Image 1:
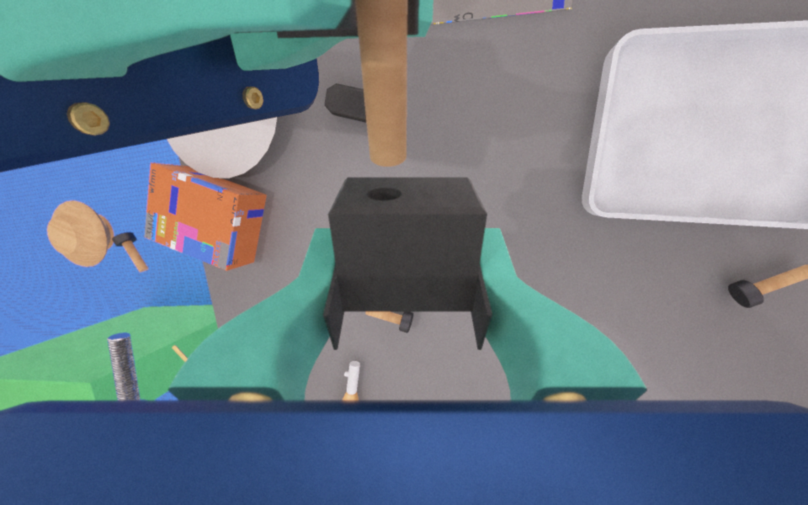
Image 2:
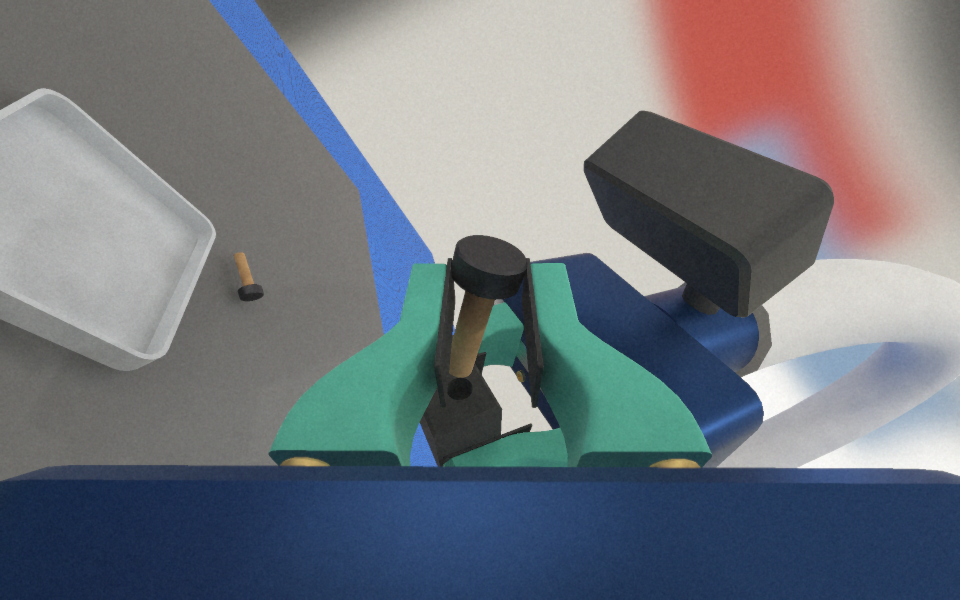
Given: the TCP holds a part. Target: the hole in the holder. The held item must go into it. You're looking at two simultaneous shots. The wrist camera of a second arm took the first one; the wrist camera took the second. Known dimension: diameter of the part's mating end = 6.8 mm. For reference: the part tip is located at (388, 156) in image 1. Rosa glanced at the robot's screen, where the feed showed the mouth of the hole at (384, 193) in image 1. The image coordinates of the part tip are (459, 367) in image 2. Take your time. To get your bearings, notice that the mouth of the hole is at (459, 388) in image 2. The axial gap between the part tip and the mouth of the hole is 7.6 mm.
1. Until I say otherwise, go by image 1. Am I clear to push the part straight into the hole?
No. Swing the part's tail end 16° away from the viewer, pivoting on its leading end. Move the part 0.0010 m to the left and 0.0008 m away from the viewer. Then guide it straight in.
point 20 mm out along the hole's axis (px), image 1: (379, 79)
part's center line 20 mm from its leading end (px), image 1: (382, 26)
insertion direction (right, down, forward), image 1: [0.00, 0.84, 0.55]
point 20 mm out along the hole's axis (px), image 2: (454, 339)
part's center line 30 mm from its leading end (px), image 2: (488, 268)
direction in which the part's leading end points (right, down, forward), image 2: [-0.24, 0.78, 0.58]
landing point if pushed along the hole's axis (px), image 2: (460, 384)
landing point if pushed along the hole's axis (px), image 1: (389, 195)
